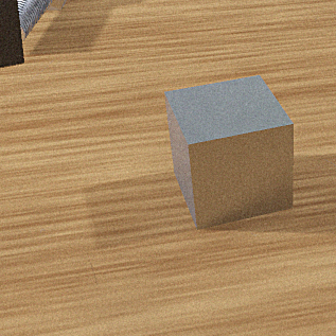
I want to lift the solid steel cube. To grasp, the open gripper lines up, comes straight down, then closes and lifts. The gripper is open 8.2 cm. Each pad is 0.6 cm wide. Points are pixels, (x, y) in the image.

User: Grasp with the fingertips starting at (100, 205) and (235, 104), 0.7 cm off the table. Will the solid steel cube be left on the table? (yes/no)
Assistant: yes
